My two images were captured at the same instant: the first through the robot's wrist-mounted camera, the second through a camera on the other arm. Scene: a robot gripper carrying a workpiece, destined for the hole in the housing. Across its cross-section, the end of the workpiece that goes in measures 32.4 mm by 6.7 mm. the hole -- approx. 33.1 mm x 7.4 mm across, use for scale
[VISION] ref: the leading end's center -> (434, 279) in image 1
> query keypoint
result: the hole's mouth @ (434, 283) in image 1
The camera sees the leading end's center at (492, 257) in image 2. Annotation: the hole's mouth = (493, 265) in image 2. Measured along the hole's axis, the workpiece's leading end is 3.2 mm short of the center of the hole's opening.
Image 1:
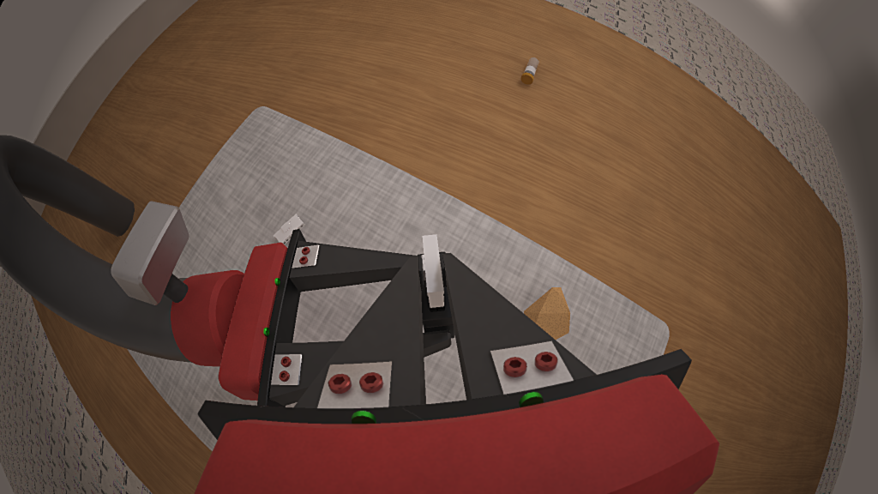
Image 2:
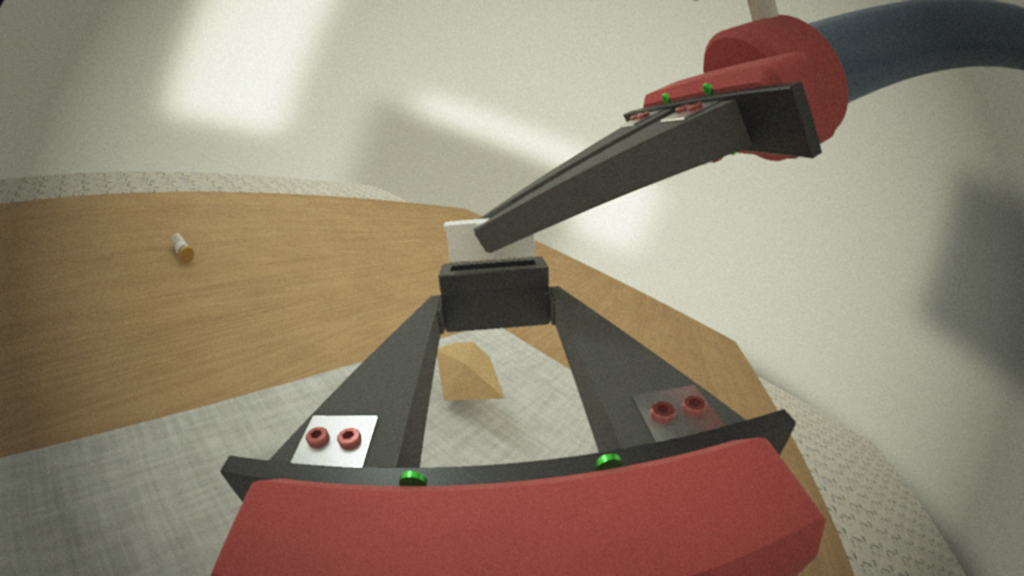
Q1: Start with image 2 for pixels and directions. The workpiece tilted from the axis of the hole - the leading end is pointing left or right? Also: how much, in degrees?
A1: 0 degrees
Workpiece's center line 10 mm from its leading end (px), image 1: (432, 267)
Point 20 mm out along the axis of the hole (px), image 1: (432, 258)
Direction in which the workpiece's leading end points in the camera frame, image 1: [0.04, 0.64, 0.77]
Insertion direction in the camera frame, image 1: [0.04, 0.64, 0.77]
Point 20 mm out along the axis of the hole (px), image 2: (489, 214)
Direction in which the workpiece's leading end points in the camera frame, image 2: [0.05, 0.92, 0.38]
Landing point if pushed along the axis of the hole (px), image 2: (493, 265)
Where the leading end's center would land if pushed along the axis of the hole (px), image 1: (434, 283)
